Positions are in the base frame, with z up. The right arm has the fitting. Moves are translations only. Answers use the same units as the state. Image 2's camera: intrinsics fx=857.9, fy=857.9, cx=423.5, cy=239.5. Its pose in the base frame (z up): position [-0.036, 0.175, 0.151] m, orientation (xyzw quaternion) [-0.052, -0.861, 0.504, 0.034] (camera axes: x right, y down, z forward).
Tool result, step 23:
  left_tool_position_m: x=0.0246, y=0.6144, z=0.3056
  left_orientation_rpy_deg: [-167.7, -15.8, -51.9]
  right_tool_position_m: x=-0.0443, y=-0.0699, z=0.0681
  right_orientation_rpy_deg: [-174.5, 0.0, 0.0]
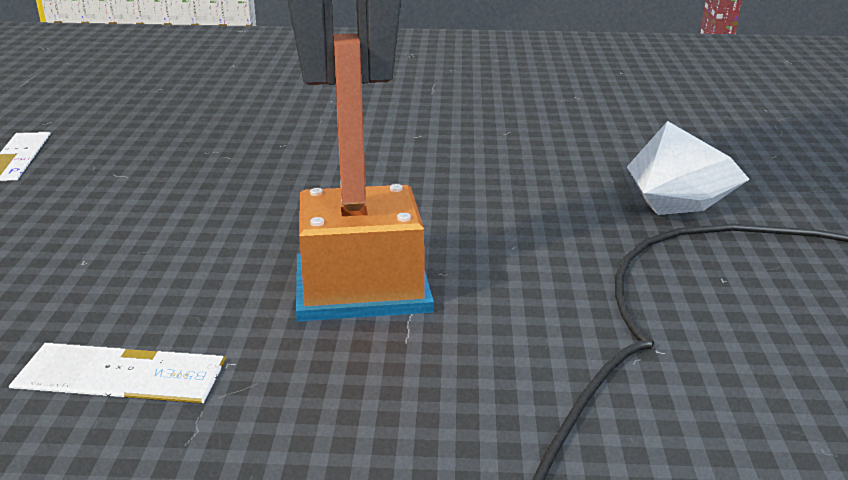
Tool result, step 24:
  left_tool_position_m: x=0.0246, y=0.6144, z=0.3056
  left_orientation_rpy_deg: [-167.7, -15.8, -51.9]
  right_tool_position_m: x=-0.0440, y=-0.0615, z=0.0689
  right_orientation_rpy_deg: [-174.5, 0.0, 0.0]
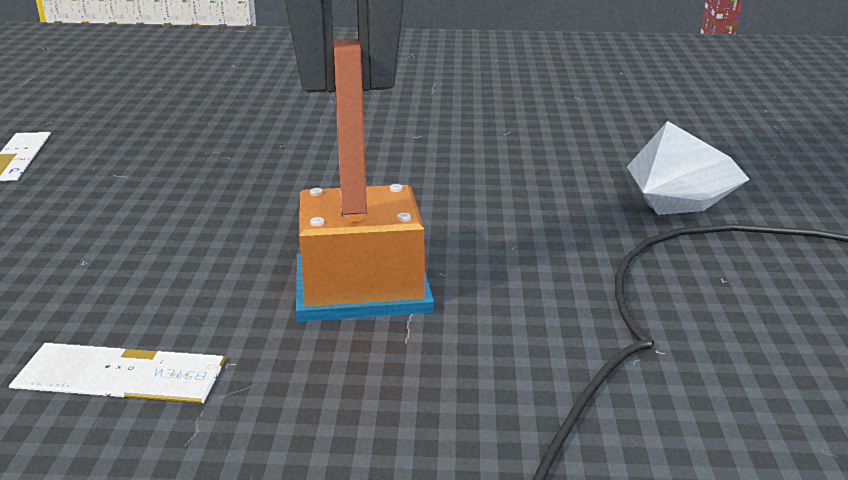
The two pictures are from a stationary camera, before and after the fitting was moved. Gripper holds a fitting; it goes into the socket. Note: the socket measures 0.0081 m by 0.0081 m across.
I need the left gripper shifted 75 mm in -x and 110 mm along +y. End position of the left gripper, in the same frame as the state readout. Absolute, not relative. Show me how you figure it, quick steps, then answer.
Now at x=0.0246, y=0.6144, z=0.3056
Move by x=-0.0750, y=0.1100, z=0.0000
x: 0.0246 - 0.0750 = -0.0504
y: 0.6144 + 0.1100 = 0.7244
z: 0.3056 + 0.0000 = 0.3056
=> x=-0.0504, y=0.7244, z=0.3056
